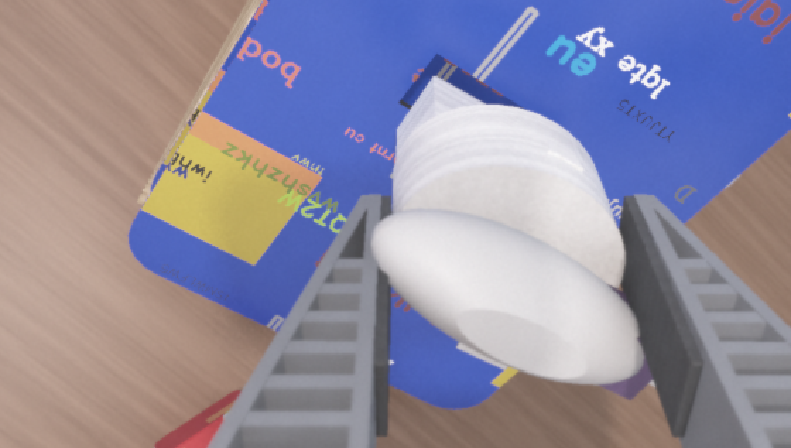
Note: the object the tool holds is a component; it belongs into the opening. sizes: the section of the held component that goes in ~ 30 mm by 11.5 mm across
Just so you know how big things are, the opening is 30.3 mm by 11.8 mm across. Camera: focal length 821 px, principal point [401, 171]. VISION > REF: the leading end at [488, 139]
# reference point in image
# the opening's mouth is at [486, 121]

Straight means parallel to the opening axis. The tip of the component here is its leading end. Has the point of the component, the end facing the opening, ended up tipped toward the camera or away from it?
Away from it
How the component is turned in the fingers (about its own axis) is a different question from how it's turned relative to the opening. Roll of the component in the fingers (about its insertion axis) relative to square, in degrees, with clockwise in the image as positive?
31.3°
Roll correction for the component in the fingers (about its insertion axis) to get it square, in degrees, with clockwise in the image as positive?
-31.3°
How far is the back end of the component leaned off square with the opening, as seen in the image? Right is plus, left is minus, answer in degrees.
1.7°
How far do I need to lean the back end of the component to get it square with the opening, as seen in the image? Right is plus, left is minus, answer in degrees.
-1.7°
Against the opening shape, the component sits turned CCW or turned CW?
CCW
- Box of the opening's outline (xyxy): [398, 53, 573, 183]
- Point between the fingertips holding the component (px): [504, 229]
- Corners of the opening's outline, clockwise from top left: [436, 53], [573, 139], [532, 183], [398, 102]
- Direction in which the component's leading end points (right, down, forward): [0.01, -0.53, 0.85]
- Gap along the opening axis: 6.0 mm
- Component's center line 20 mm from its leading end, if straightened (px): [496, 209]
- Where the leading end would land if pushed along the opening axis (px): [486, 121]
